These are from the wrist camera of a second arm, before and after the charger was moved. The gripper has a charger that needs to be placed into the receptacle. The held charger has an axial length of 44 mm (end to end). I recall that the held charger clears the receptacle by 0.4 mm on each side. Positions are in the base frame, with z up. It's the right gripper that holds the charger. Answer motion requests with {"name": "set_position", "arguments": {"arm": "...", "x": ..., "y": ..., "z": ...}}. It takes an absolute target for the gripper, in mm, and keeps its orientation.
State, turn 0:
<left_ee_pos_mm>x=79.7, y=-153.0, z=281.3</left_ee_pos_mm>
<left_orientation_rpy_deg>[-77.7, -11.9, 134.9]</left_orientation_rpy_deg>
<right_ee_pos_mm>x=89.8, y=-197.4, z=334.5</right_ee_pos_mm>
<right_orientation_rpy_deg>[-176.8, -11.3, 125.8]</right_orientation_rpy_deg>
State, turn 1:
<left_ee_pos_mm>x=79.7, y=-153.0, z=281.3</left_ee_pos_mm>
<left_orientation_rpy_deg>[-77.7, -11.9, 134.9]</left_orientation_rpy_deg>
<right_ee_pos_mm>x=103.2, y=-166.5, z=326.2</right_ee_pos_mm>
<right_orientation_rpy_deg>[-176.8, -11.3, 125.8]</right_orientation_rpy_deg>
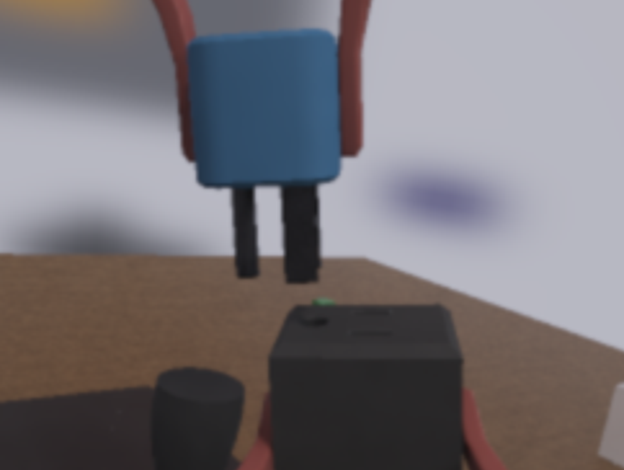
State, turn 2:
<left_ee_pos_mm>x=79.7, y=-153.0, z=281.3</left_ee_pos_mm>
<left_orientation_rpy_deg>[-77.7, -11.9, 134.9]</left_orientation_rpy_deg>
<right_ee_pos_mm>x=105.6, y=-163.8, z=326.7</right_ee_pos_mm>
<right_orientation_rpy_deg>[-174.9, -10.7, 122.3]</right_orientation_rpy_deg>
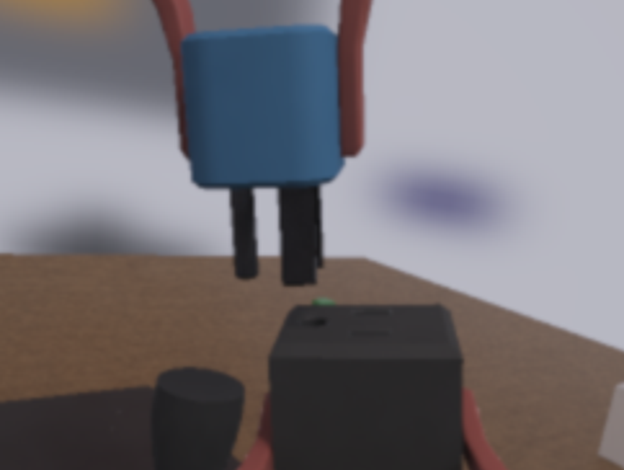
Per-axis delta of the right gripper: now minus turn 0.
x=15.8, y=33.6, z=-7.8
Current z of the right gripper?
326.7 mm
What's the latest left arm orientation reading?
[-77.7, -11.9, 134.9]
